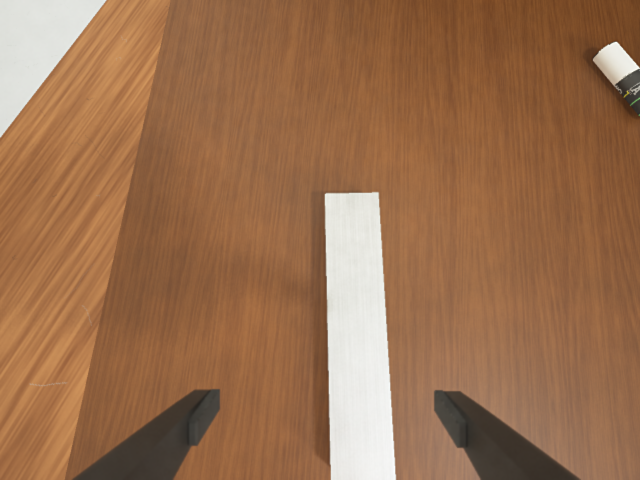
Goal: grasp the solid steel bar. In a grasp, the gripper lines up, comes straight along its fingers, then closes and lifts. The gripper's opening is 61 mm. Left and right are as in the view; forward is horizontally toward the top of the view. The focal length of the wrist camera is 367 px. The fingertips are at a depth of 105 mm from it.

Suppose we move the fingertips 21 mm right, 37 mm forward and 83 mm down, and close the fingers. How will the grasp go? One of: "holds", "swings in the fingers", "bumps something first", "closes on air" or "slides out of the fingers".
holds
